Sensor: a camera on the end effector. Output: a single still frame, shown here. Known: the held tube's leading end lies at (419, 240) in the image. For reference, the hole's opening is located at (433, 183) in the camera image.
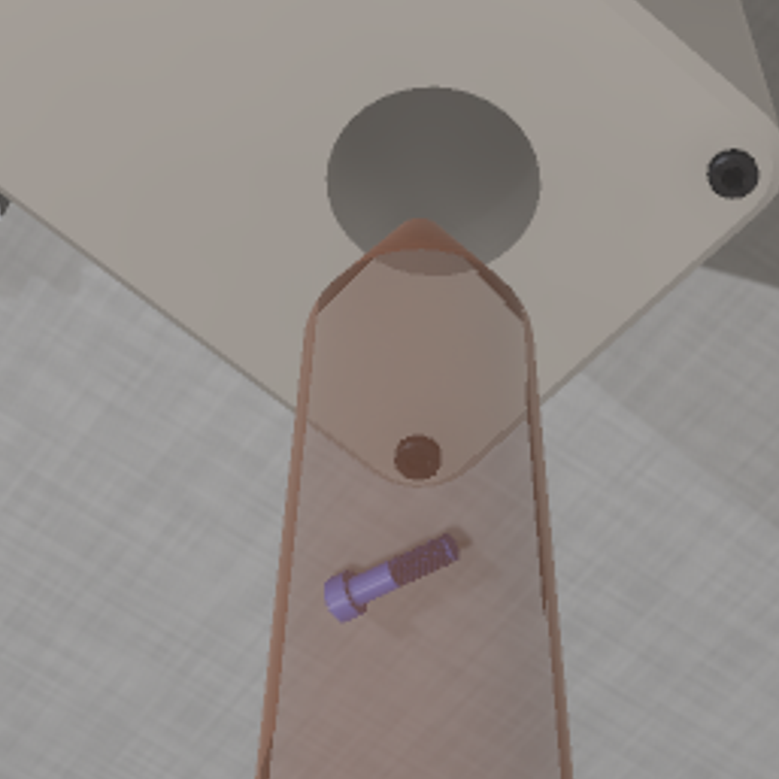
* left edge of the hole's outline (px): (326, 175)
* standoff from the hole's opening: 8.7 mm
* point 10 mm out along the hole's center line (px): (429, 240)
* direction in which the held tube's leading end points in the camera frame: [0.00, -0.40, 0.91]
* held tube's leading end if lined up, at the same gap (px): (430, 232)
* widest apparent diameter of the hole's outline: 214 px
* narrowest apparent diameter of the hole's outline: 188 px
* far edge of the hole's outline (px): (426, 275)
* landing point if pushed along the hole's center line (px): (423, 191)
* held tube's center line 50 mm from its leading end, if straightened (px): (386, 667)
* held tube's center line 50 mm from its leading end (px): (415, 675)

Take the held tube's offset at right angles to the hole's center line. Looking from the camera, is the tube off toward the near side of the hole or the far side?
Far side

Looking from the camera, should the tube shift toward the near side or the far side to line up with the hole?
Near side

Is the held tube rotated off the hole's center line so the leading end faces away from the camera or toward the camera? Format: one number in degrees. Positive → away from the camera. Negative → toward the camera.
-0.6

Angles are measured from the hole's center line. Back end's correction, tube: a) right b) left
b

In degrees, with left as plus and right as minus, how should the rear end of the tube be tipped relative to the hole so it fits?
+2.0°
